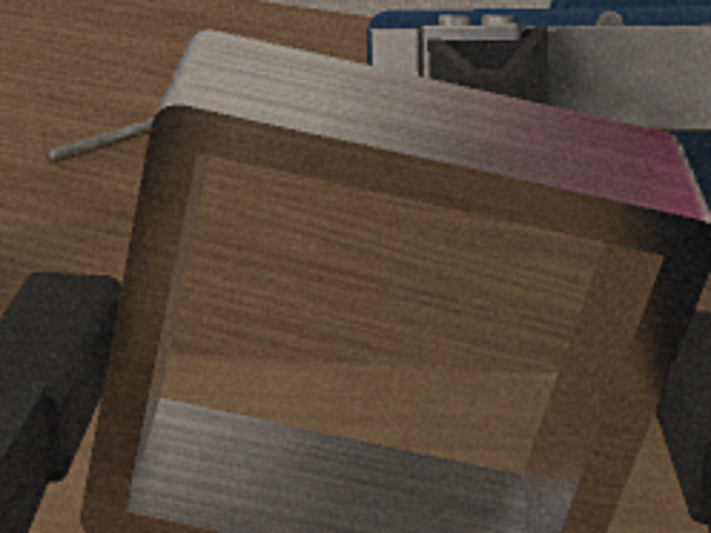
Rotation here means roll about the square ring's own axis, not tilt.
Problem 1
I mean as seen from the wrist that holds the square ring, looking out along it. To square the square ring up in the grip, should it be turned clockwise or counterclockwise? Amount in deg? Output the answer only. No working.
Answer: 10.7 degrees counterclockwise

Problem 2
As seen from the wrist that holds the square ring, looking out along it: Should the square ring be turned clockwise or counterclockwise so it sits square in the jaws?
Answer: counterclockwise

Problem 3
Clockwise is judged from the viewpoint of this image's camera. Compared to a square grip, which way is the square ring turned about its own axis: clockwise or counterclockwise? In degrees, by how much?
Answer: 10.7 degrees clockwise

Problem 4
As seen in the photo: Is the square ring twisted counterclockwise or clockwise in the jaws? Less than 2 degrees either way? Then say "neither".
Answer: clockwise
